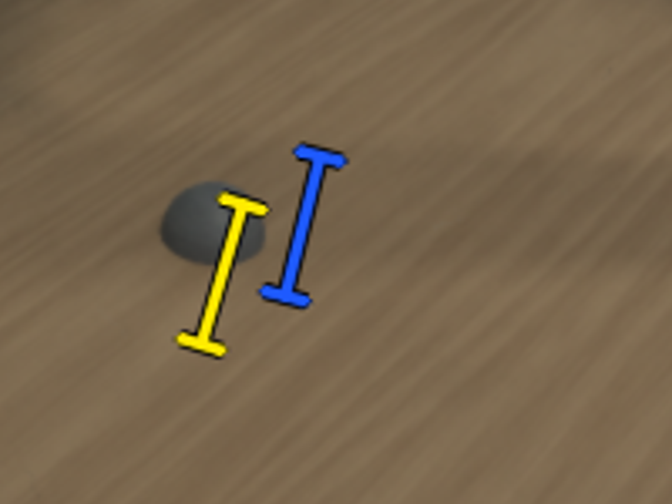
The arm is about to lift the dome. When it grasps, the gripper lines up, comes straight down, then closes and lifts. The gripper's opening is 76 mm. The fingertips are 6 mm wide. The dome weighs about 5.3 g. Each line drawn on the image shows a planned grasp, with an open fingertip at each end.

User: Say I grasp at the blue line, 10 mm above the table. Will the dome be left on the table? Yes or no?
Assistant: Yes
